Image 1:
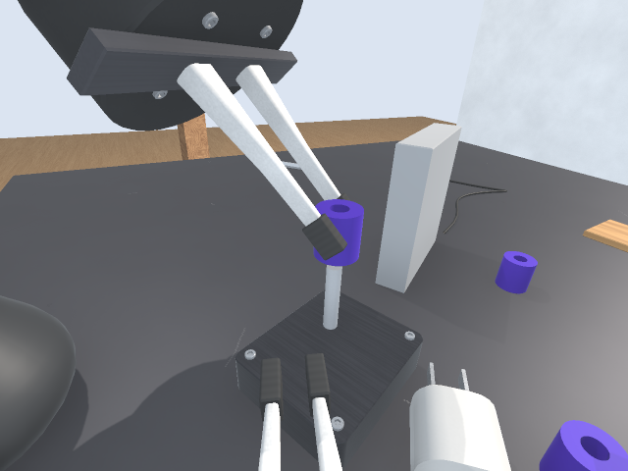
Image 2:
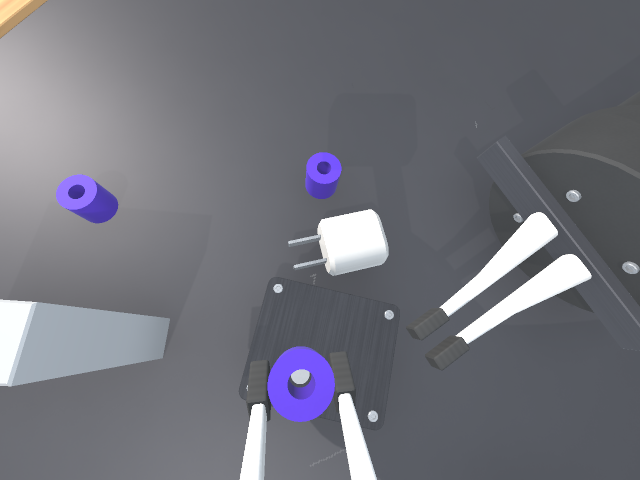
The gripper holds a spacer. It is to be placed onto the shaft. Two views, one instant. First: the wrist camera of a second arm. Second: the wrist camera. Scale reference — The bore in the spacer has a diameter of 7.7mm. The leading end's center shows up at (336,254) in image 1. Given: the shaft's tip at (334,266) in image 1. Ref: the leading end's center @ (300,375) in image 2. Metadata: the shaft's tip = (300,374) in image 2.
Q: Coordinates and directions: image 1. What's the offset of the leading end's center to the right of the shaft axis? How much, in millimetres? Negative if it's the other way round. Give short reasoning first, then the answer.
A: Leading end at (336,254), shaft at (334,266)
Gap along the axis ≈ 5.8 mm
Pushed straight on, it lands at (335,266)
Its miss has a component of 0.8 px right
Scale that way ≈ 2.4 px/mm
Offset = 0.8 / 2.4 = 0.3 mm
Final answer: +0.3

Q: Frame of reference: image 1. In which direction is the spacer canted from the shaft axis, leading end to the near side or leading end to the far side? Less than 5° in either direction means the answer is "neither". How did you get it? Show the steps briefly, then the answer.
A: If it were straight, the spacer would be seen about 59° from end-on
It's seen about 59° from end-on
Its tail end leans 59 - 59 = 0°
Final answer: neither
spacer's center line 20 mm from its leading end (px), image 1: (339,209)
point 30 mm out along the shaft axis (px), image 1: (339,199)
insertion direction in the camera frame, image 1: [-0.03, 0.88, 0.47]
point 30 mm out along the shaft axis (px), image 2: (302,387)
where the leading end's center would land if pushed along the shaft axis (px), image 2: (300,373)
